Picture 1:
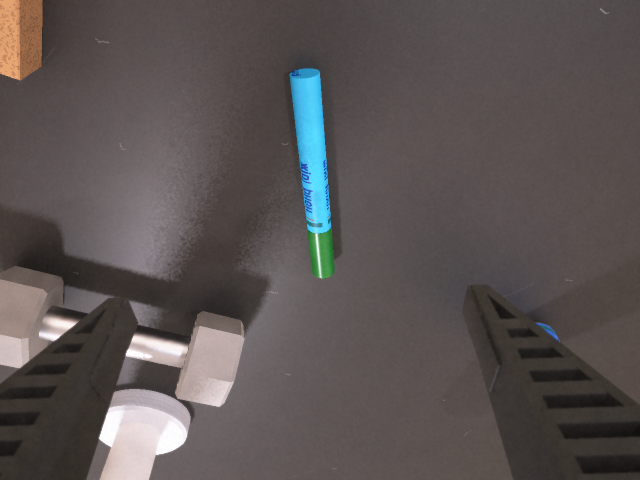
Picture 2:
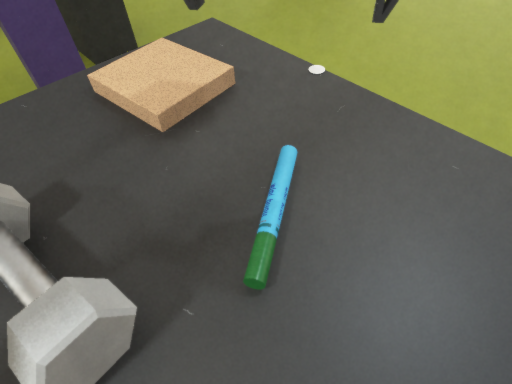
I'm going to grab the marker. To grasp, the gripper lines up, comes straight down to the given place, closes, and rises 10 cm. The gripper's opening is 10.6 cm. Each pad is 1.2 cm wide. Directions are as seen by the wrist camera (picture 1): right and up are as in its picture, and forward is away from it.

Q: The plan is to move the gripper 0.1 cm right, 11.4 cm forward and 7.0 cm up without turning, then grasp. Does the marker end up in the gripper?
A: No.
